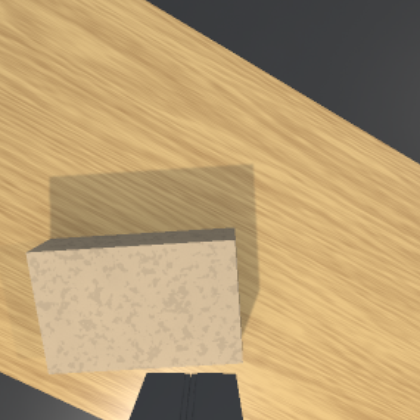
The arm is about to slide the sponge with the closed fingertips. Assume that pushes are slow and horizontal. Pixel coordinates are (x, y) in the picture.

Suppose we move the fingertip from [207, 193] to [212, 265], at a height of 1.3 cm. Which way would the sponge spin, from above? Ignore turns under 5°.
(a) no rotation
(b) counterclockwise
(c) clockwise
c
